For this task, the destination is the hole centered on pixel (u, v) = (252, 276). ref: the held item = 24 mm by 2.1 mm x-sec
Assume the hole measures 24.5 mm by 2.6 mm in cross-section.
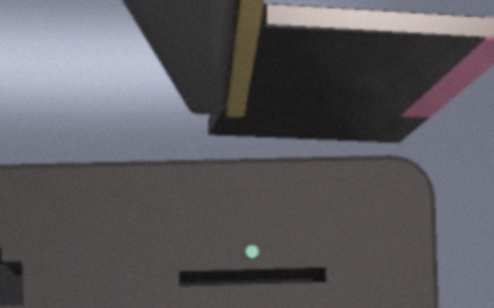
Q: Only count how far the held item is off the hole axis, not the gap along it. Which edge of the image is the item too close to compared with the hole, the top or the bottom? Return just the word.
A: top
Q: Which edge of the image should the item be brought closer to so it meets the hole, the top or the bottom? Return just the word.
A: bottom
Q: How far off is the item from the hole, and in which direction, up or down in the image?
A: 11.6 mm up
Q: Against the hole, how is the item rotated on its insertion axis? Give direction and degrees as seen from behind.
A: Clockwise 2°
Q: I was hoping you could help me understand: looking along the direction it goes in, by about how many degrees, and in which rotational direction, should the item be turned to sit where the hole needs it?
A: 2° counterclockwise
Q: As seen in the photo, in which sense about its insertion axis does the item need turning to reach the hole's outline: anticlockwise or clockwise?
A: anticlockwise
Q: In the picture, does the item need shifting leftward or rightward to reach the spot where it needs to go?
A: It needs shifting leftward.
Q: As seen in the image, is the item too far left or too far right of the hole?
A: Too far right
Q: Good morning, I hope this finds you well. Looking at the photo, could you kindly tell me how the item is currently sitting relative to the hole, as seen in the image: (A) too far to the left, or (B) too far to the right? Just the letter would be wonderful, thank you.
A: B
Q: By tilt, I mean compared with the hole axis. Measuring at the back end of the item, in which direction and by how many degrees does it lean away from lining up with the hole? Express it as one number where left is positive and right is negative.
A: -6°
